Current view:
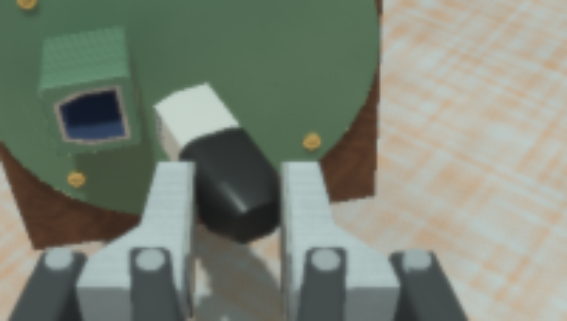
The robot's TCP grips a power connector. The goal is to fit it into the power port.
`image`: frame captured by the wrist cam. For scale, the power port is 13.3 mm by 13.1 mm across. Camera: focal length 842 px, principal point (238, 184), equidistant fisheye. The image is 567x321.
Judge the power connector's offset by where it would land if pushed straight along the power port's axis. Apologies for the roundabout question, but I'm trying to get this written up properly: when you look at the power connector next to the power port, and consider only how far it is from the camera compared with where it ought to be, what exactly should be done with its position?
Move it farther from the camera
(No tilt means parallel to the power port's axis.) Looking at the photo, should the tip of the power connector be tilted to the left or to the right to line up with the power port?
To the right.
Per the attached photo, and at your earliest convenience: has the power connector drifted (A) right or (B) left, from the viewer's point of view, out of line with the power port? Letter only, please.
A
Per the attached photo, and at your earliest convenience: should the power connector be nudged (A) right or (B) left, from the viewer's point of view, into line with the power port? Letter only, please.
B
